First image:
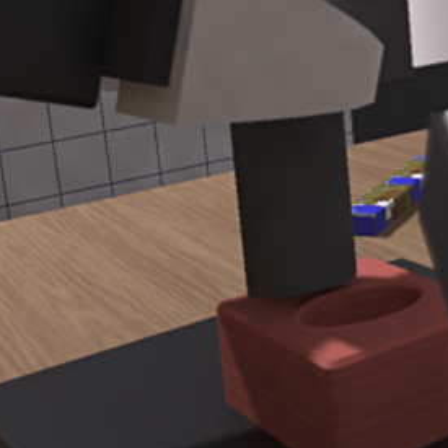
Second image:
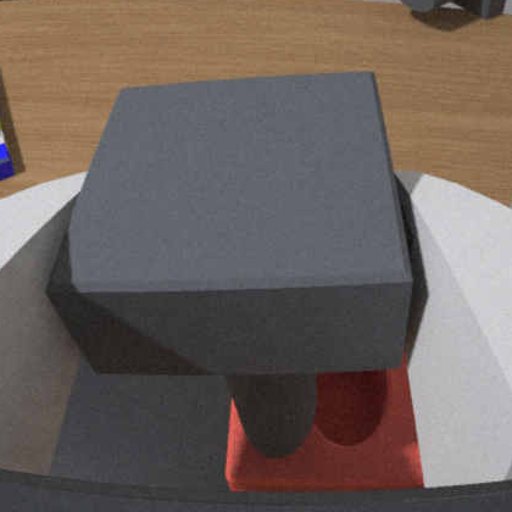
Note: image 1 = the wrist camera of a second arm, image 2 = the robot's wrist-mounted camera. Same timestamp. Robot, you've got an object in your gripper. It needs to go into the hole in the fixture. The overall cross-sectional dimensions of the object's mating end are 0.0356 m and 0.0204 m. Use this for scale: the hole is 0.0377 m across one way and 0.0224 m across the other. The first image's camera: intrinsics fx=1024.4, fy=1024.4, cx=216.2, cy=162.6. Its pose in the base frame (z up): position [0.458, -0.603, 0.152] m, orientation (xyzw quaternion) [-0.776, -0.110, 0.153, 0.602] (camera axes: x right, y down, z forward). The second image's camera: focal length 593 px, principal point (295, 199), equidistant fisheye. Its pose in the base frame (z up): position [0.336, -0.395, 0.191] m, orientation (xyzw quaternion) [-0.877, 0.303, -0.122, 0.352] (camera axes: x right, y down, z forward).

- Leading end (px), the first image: (303, 282)
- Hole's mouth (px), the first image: (360, 302)
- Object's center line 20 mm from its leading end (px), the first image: (296, 213)
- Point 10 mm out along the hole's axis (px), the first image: (357, 268)
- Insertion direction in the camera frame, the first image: [0.10, 0.97, 0.23]
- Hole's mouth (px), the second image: (346, 379)
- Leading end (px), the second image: (277, 395)
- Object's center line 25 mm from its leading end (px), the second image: (267, 344)
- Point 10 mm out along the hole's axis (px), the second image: (349, 362)
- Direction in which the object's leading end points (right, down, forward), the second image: [0.07, 0.72, 0.69]
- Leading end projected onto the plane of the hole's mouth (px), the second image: (277, 399)
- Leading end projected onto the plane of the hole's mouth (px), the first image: (304, 291)
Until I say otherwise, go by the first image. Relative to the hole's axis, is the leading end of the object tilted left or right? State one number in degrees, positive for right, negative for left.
0.4
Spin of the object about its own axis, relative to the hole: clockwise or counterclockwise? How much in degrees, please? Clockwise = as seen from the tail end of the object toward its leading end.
1.4° counterclockwise
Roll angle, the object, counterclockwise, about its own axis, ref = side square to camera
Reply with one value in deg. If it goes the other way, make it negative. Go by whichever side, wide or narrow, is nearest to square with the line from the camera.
33.8
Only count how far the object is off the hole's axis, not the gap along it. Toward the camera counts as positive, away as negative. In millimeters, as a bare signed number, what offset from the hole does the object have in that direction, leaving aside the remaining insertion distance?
-11.5
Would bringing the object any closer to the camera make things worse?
No
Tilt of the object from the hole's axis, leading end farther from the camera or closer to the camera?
Closer
